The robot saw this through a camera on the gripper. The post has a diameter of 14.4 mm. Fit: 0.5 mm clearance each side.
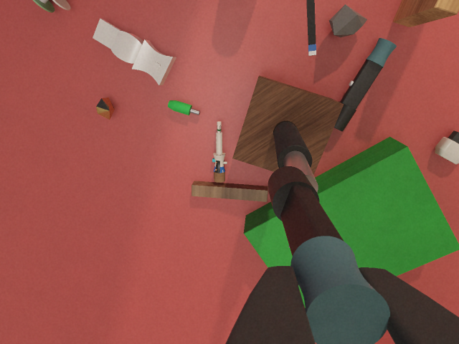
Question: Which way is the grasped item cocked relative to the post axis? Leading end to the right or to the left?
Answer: left
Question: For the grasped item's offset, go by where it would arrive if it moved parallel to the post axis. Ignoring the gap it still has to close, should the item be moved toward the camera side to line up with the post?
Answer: No
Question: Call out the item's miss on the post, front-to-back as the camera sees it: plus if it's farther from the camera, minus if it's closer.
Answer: -4.0 mm
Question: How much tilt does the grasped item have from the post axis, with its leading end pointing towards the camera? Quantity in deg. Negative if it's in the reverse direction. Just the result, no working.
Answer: -1
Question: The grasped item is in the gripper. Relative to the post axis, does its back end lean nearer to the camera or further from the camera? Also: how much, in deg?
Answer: nearer, 1°
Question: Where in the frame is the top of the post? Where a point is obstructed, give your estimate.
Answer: [303, 188]
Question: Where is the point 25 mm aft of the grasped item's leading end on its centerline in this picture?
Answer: [296, 204]
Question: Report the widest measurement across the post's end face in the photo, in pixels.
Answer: 29 px
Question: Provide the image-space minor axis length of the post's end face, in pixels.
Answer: 26 px
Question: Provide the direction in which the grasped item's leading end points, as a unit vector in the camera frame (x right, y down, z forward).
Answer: [0.04, -0.28, 0.96]
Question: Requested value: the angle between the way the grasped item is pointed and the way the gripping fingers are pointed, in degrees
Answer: 0°
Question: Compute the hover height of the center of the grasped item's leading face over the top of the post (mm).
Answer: 0.9 mm
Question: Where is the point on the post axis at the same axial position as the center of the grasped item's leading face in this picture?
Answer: [303, 188]
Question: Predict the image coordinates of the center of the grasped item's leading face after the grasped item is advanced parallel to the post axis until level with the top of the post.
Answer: [287, 184]
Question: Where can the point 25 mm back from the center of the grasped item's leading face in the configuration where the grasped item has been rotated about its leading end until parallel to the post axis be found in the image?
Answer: [291, 206]
